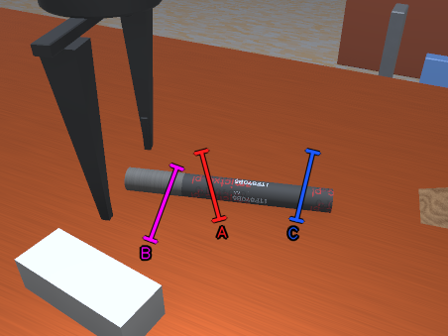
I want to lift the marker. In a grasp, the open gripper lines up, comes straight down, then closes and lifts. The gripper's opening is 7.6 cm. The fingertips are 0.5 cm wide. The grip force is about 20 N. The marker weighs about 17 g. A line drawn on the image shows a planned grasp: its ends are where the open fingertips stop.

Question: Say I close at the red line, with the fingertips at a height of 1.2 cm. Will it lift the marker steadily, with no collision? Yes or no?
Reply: No
